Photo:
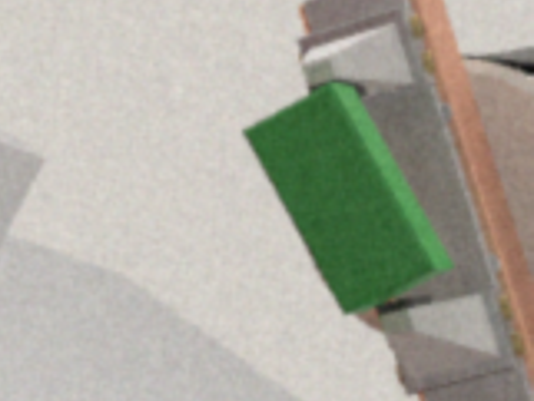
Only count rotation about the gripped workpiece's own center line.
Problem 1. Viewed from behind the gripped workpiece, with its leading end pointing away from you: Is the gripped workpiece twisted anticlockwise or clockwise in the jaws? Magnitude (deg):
12 degrees clockwise

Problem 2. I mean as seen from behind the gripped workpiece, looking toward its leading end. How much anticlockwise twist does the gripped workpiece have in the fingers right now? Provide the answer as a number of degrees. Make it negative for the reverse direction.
-12

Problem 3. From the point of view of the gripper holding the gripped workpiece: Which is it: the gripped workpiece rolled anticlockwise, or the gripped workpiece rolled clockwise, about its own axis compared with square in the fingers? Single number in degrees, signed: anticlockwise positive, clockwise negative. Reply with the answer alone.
-12

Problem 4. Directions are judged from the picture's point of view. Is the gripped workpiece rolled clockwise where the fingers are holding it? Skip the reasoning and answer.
no
